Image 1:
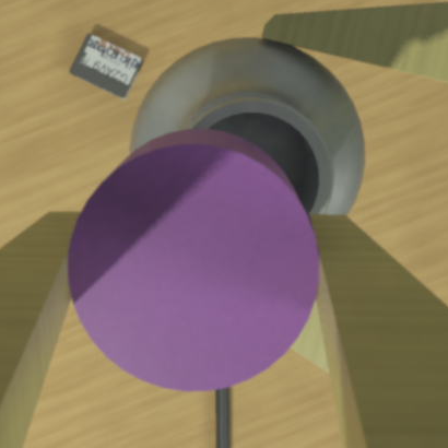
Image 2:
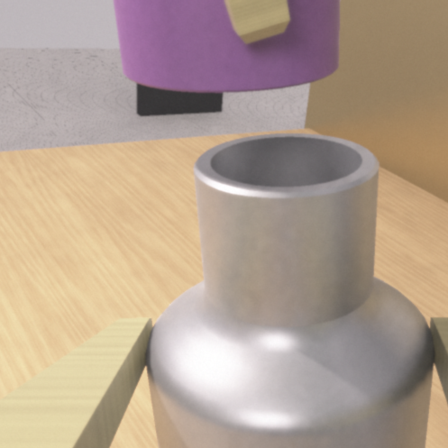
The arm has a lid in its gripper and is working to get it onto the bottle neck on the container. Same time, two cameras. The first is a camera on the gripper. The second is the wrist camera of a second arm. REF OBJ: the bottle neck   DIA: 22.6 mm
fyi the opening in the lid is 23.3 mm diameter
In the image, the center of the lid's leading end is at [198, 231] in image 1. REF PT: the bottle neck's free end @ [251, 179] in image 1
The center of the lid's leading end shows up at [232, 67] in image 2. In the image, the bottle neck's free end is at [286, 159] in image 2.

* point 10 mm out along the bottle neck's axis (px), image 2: [284, 76]
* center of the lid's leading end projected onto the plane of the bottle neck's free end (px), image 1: [201, 216]
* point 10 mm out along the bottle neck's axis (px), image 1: [254, 191]
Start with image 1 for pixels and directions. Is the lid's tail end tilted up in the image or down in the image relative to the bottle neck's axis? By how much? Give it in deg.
0°
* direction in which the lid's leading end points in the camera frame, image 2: [0.01, 0.88, 0.48]
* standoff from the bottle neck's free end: 9.9 mm
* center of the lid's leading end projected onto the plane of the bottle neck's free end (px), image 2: [237, 145]
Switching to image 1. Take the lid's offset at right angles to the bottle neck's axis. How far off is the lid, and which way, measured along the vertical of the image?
5.1 mm toward the bottom
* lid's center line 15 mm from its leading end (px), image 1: [194, 262]
